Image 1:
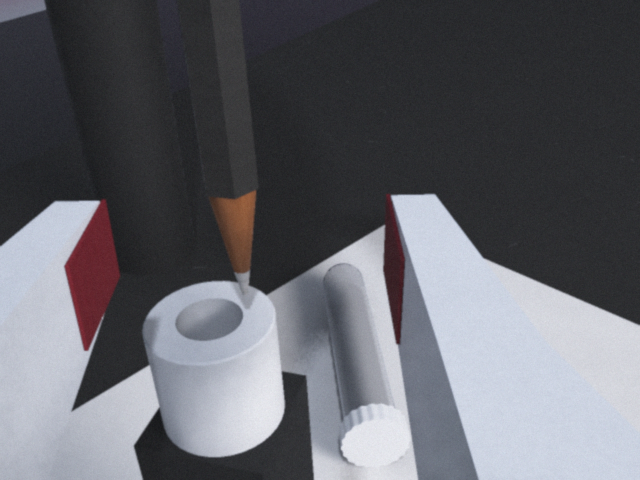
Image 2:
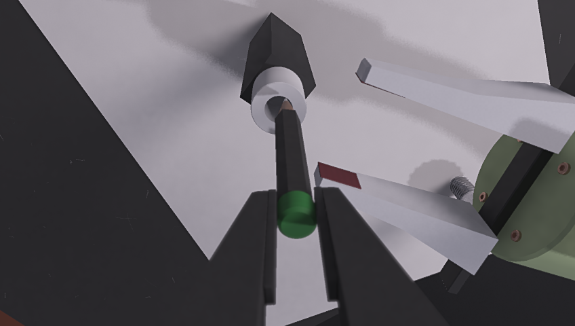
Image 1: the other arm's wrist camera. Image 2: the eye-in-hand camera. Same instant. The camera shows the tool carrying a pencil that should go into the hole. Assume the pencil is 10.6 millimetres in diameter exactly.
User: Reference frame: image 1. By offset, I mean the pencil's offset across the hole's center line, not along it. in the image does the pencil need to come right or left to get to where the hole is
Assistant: left
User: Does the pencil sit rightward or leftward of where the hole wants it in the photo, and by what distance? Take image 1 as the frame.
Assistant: Rightward, 7.8 mm
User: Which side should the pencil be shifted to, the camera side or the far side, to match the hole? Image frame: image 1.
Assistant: The far side, 2.0 mm.
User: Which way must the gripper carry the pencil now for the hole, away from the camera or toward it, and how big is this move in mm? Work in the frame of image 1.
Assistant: Away from the camera, 2.0 mm.
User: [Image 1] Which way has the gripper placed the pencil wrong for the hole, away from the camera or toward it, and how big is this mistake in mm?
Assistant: Toward the camera, 2.0 mm.
